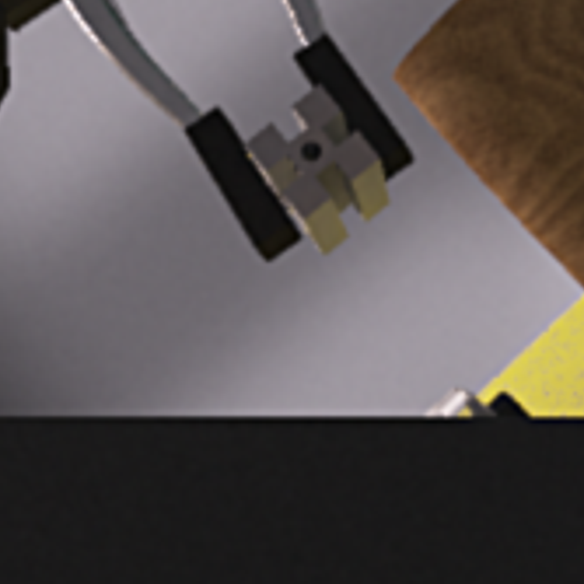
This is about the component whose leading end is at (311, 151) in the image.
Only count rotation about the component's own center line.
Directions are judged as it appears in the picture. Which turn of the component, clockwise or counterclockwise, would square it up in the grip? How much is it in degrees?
clockwise, 5 degrees
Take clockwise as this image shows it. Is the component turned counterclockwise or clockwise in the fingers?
counterclockwise
